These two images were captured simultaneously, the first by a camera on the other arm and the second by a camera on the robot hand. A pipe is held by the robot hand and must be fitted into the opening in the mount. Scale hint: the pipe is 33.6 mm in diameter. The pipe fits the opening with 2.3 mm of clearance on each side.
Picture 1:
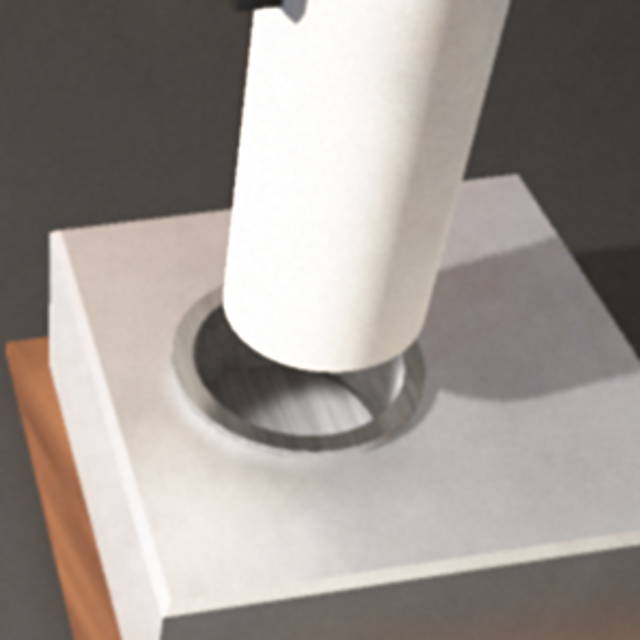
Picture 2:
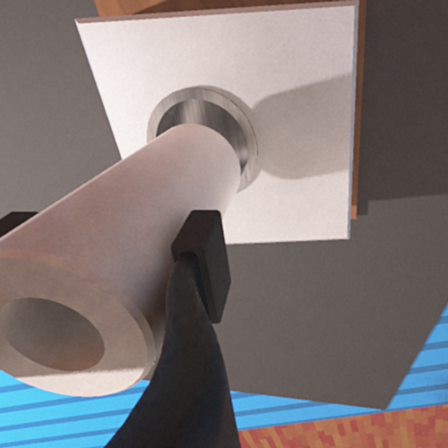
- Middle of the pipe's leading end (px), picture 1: (323, 302)
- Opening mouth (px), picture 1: (297, 357)
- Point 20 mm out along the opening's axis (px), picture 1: (316, 272)
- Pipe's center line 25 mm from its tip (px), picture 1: (346, 179)
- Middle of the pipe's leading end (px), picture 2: (197, 169)
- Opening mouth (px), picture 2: (202, 148)
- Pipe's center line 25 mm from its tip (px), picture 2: (176, 193)
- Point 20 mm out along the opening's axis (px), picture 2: (190, 164)
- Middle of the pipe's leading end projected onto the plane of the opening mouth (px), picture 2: (206, 156)
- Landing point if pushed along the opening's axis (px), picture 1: (308, 369)

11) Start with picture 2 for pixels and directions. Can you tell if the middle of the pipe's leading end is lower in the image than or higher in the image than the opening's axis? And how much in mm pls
3.2 mm lower

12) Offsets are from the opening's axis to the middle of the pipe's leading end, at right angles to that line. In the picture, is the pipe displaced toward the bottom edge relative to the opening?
Yes

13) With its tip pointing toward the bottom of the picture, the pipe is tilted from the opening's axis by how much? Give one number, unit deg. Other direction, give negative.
2

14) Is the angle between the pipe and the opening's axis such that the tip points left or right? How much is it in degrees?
1 degree right

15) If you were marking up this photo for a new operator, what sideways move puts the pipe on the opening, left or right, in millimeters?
Left, 1.1 mm

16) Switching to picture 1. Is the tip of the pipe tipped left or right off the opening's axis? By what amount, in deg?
2 degrees right
